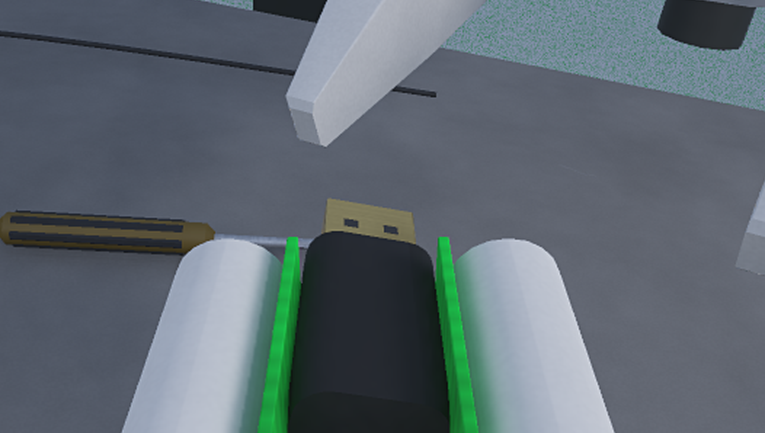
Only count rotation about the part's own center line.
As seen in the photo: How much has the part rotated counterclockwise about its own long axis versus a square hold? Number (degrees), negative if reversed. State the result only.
-11
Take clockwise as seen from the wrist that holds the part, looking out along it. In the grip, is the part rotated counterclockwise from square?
No
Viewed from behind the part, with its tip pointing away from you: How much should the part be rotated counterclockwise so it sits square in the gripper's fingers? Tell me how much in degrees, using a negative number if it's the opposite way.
11
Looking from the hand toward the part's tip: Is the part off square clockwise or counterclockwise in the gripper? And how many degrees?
Clockwise, 11°
